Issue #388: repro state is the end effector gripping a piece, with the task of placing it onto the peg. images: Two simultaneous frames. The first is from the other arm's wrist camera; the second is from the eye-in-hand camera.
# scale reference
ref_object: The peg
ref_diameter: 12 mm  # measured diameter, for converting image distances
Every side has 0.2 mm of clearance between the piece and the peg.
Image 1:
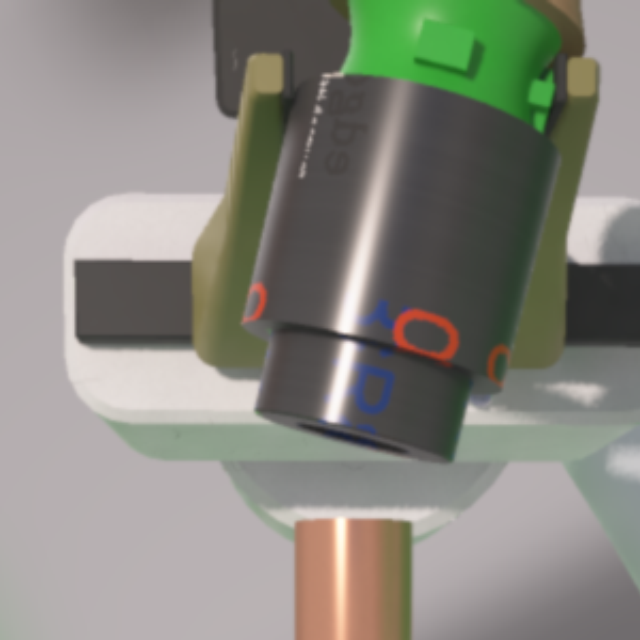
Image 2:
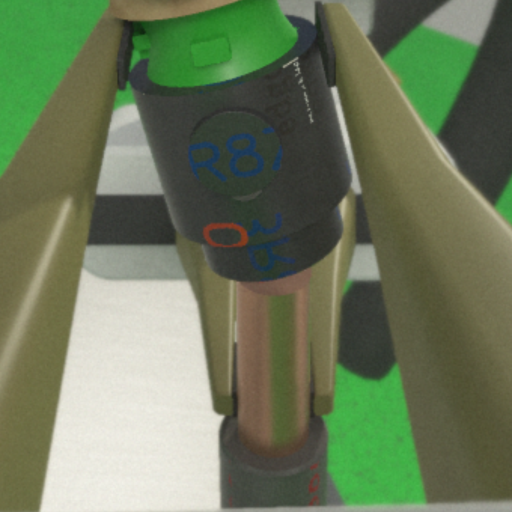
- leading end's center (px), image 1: (353, 438)
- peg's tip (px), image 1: (353, 522)
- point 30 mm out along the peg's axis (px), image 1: (353, 216)
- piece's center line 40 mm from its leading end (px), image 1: (449, 40)
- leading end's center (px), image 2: (274, 240)
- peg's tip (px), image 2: (273, 272)
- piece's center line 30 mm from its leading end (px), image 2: (224, 60)
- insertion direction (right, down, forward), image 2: [0.01, 0.93, 0.36]
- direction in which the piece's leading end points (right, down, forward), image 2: [0.25, 0.92, 0.30]
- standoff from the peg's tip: 9 mm
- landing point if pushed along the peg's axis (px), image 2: (274, 289)
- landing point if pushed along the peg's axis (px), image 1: (353, 525)
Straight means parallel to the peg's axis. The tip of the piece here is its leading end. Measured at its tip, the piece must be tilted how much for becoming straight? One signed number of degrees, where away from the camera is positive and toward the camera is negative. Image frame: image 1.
-3°
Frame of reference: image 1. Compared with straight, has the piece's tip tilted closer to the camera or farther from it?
Farther from the camera.
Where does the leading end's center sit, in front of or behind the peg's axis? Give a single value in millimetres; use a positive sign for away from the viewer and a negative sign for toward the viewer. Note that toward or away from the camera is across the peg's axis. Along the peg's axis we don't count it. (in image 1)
5
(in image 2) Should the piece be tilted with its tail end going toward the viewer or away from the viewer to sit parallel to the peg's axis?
toward
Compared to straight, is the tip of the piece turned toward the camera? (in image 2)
Yes
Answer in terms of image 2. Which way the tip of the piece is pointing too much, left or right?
It points too much to the right.
